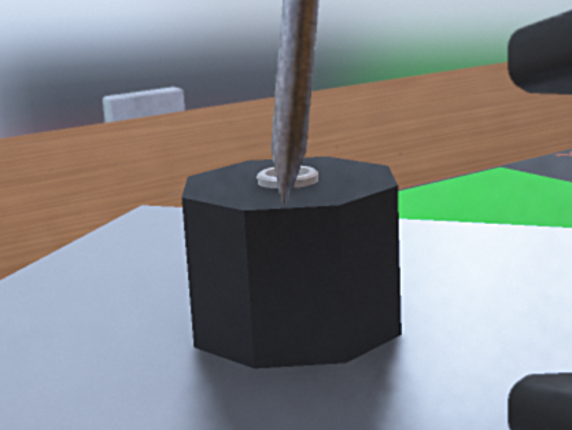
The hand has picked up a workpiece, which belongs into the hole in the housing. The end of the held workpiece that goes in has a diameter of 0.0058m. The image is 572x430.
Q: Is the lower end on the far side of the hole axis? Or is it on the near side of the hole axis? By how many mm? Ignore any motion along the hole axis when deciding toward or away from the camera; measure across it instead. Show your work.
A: Lower end at (284, 203), hole at (287, 171)
Gap along the axis ≈ 0.3 mm
Pushed straight in, it lands at (284, 205)
Its miss has a component of 32.8 px to the near side
Scale that way ≈ 1.41 px/mm
Offset = 32.8 / 1.41 = 23.3 mm
Answer: 23.3 mm to the near side
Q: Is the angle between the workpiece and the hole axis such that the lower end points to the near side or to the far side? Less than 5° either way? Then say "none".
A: Near side
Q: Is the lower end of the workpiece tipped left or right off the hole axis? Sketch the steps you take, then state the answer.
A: Lower end at (284, 203)
30 mm back along its center line: (299, 15)
If it were straight, that would be at (273, 14)
The difference has a component of 26.3 px right
At about 6.42 px/mm, that's 26.3 / 6.42 = 4.1 mm
Its top leans asin(4.1 / 30) = 8° that way, so its lower end points left
Answer: Left
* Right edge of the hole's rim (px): (310, 170)
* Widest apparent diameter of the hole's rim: 45 px
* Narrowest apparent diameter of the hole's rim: 10 px
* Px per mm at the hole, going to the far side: 1.3
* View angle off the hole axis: 77°
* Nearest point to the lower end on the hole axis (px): (287, 170)
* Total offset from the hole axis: 23.3 mm
